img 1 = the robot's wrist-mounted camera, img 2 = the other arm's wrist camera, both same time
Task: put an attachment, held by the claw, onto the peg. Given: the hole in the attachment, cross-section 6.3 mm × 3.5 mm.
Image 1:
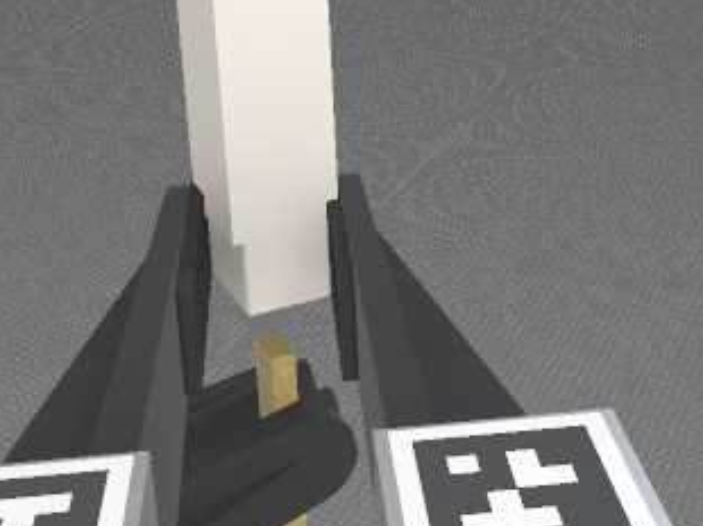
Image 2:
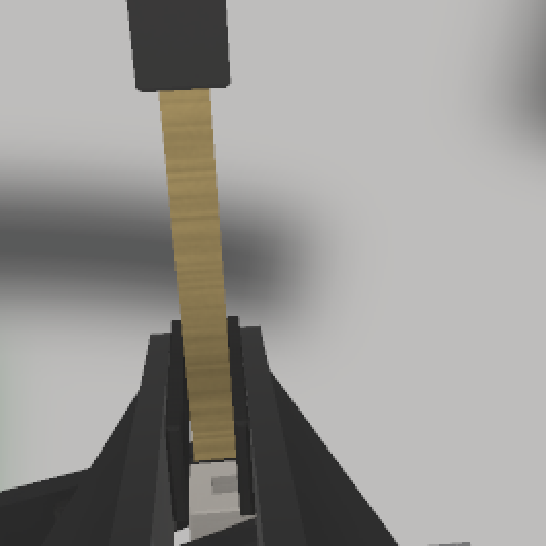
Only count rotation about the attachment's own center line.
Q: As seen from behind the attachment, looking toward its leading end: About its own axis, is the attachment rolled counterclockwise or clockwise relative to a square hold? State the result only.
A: counterclockwise

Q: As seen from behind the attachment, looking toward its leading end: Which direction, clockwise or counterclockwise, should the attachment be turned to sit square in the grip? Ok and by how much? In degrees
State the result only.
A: 21° clockwise

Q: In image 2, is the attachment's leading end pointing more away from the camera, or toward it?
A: toward
